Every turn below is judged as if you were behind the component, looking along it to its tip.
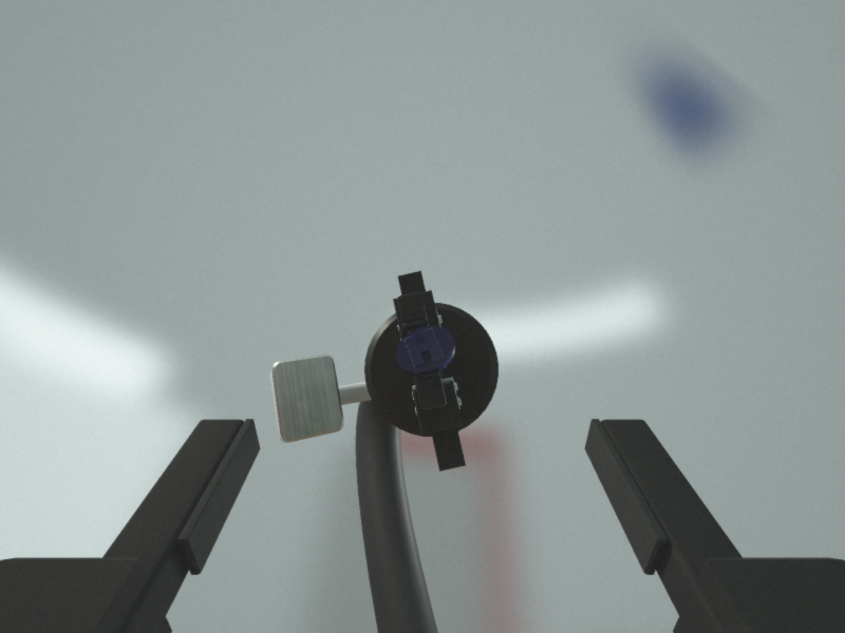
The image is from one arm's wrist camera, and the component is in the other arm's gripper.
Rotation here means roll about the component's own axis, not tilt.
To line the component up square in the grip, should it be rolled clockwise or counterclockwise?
Counterclockwise
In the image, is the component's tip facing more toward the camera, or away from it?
Toward
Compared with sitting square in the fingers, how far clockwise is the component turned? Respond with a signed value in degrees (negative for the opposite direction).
10
